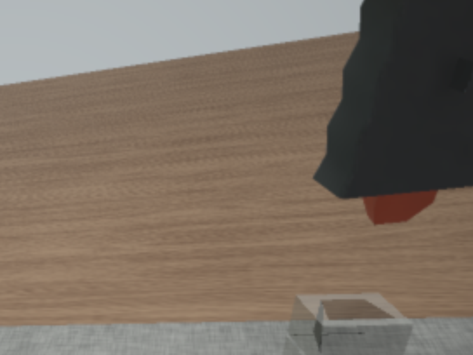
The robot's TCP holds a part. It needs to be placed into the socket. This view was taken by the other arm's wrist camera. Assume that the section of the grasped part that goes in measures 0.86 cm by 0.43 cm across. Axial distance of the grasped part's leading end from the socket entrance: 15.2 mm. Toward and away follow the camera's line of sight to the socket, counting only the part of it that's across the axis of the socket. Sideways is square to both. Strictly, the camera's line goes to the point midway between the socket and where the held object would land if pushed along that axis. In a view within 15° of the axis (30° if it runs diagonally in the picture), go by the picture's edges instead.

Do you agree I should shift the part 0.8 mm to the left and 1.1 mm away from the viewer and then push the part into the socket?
Not yet. Tilt the part's tail end 3 degrees to the left and 6 degrees away from the viewer, pivoting on its tip. Roll it 7 degrees clockwise, as seen from its tail end. Then make that move, and slide it straight in.
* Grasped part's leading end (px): (384, 218)
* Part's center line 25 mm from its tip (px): (452, 29)
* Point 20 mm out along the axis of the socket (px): (386, 181)
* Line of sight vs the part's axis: 64 degrees
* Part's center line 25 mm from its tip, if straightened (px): (437, 25)
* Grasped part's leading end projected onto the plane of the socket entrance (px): (357, 314)
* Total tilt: 7 degrees
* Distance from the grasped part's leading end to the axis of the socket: 1.3 mm
